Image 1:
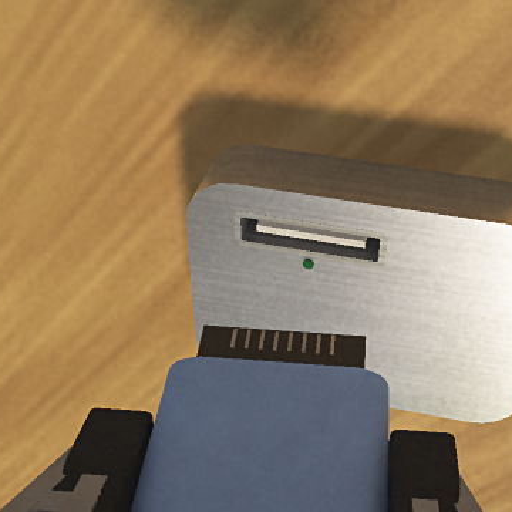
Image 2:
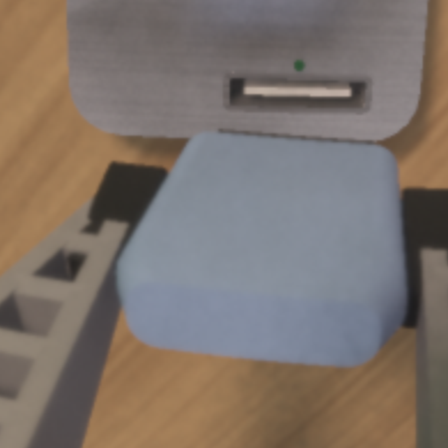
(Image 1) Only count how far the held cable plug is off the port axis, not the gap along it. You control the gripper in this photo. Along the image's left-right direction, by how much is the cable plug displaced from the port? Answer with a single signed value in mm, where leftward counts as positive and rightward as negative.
-1.6 mm
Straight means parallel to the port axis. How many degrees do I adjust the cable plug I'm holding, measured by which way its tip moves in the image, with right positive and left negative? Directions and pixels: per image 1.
9°
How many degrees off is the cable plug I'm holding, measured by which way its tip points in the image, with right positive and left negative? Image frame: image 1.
-9°
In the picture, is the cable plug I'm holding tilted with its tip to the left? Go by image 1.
Yes
